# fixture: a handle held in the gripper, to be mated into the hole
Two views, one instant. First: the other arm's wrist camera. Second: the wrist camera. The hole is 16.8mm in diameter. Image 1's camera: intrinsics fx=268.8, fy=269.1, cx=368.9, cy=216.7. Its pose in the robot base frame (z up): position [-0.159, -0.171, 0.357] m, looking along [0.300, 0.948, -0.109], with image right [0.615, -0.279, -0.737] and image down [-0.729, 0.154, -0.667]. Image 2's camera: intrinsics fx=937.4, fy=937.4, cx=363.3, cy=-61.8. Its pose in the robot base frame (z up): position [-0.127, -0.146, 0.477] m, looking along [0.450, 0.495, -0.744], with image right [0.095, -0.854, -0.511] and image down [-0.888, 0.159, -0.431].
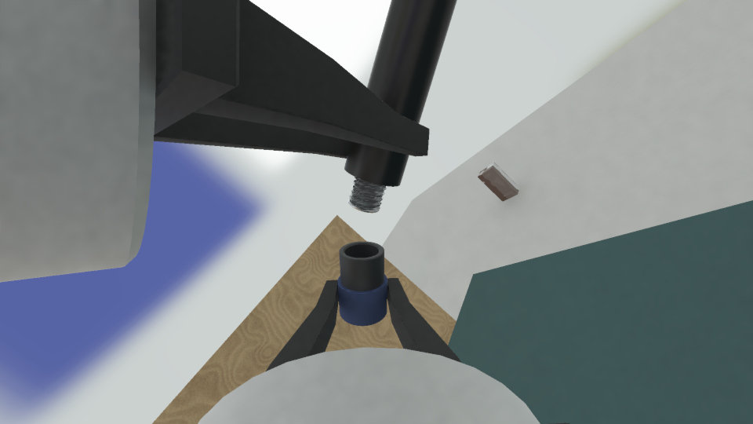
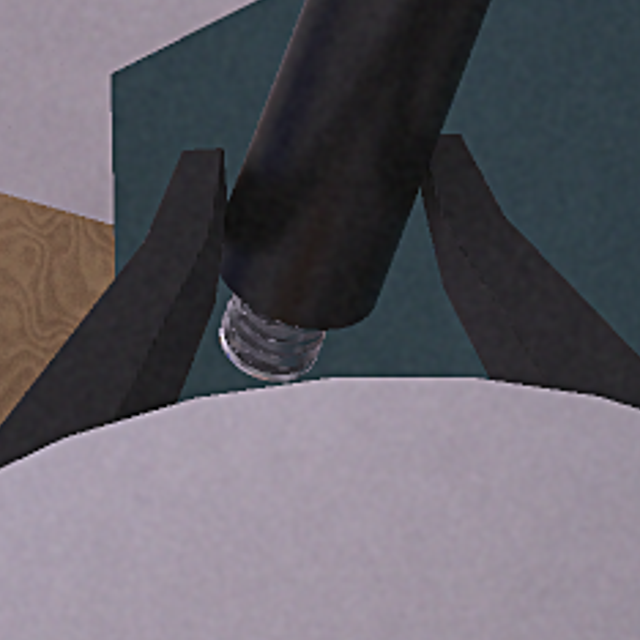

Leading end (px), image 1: [363, 206]
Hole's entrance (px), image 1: [361, 249]
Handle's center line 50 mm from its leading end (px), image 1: [396, 94]
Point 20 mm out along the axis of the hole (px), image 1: [360, 210]
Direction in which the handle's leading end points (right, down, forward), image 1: [-0.27, 0.89, 0.37]
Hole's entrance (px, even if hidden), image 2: [262, 446]
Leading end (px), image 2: [266, 344]
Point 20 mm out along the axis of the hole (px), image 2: [266, 363]
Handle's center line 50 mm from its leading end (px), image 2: [372, 67]
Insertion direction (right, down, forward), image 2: [-0.07, 0.89, 0.45]
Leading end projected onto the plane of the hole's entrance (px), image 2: [262, 436]
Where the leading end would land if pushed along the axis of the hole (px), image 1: [364, 248]
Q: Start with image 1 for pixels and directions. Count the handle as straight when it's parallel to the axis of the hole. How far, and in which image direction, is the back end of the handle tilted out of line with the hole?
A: 16.7° to the right
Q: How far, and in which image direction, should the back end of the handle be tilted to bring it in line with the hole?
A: 16.7° to the left
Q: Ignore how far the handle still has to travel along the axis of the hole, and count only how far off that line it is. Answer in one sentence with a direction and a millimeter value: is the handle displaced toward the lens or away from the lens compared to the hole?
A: It is displaced 1.3 mm away from the lens.
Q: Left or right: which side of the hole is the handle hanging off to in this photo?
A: right
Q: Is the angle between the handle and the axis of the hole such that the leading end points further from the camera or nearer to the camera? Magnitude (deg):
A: Further, 5.4°
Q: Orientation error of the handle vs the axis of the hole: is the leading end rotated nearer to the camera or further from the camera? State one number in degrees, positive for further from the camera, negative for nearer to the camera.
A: 5.4
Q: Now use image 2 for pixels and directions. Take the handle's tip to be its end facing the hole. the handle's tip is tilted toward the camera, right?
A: yes
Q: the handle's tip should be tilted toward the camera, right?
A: no
